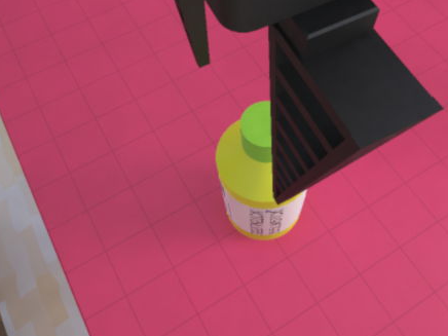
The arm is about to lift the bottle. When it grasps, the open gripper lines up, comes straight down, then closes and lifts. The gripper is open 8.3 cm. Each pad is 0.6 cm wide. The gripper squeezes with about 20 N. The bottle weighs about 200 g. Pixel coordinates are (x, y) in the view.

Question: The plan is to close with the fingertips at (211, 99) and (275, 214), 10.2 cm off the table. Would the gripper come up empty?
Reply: Yes
